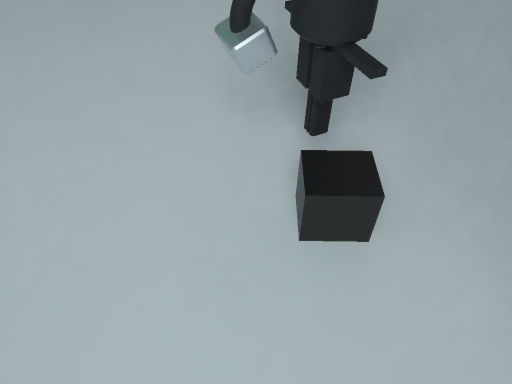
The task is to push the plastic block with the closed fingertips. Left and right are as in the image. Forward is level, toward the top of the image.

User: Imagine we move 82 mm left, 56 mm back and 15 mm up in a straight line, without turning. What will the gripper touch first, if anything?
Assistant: Nothing
